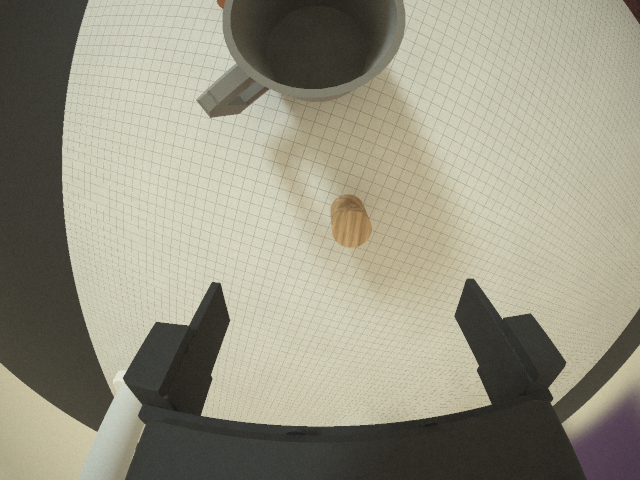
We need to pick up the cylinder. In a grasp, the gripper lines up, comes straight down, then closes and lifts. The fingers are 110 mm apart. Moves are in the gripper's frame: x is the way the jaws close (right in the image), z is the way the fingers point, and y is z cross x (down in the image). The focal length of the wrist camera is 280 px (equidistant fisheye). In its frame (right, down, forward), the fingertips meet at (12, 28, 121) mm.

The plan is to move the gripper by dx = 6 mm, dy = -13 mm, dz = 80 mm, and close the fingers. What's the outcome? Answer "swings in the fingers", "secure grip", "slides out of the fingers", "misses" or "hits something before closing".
secure grip

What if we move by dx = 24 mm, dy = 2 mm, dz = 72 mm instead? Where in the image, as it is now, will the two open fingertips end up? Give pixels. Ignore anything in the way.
(291, 237) and (447, 236)

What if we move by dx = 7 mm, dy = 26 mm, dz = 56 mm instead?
(266, 279) and (427, 277)
